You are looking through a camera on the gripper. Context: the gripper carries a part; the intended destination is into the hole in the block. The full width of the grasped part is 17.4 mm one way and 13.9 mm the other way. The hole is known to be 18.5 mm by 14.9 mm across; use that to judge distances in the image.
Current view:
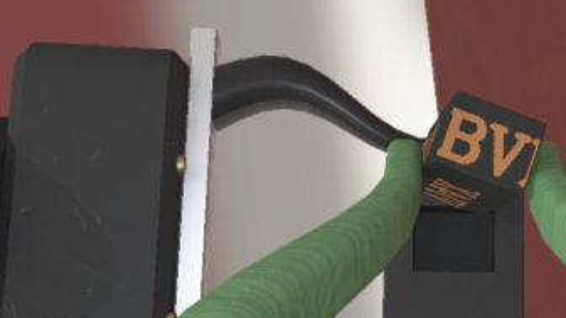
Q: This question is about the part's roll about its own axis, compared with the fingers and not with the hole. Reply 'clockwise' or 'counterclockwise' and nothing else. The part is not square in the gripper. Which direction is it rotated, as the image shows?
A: clockwise
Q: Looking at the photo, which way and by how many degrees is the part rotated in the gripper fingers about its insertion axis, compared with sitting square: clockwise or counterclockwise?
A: clockwise, 19°
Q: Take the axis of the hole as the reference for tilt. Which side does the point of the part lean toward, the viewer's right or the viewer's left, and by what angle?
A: The viewer's left, 8°
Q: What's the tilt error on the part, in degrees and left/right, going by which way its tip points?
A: 8° left
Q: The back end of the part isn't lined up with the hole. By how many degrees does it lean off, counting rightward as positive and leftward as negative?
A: +8°
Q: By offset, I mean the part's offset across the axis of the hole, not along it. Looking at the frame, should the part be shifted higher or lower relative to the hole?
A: Lower
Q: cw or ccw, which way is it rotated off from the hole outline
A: cw
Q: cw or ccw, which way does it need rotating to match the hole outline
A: ccw
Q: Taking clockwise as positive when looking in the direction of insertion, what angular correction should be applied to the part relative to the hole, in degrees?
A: -19°
